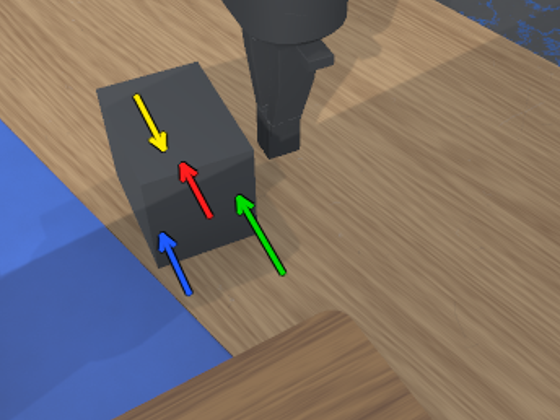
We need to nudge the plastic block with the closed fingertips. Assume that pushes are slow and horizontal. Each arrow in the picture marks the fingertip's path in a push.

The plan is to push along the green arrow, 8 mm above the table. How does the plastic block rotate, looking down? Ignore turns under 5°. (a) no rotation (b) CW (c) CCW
c
